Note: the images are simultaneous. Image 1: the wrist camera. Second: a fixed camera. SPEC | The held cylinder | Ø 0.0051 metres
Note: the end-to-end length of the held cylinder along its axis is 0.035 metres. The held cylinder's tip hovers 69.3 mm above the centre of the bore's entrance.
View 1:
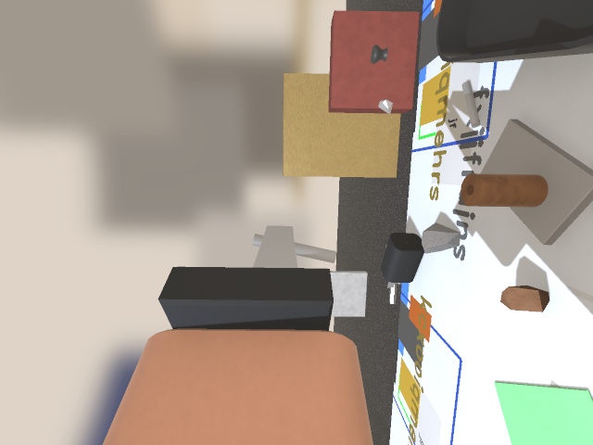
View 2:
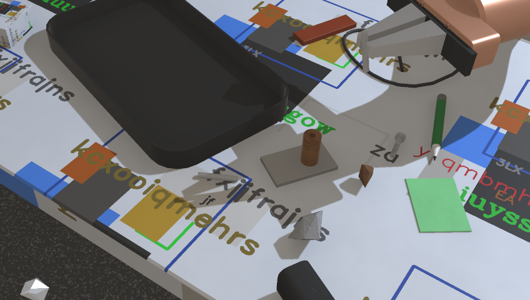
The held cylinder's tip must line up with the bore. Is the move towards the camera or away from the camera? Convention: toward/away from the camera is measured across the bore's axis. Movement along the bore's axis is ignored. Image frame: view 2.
Towards
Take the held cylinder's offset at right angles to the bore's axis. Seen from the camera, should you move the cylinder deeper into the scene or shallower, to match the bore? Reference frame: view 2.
Shallower
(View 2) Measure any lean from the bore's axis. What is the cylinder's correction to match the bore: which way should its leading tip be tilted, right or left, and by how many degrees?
Left, 11 degrees
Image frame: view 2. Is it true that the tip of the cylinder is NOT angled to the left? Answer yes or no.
yes
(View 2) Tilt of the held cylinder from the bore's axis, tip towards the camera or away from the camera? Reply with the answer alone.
Towards
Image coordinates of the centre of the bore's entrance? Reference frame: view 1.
(470, 190)
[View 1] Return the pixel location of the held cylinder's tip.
(334, 257)
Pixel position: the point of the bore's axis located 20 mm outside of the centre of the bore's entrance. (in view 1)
(429, 189)
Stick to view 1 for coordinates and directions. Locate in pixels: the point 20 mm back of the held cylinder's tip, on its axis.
(288, 247)
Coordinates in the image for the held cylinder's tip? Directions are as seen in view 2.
(366, 70)
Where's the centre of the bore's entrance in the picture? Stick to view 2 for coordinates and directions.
(312, 135)
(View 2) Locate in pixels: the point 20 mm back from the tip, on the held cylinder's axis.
(365, 49)
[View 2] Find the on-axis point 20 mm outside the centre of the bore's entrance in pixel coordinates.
(314, 118)
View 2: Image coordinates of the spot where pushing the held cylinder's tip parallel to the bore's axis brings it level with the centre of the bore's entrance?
(353, 133)
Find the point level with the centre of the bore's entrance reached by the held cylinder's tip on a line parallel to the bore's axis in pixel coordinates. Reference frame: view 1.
(498, 259)
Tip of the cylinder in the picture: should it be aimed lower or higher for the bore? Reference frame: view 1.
higher
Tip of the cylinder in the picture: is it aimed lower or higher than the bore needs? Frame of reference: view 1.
lower
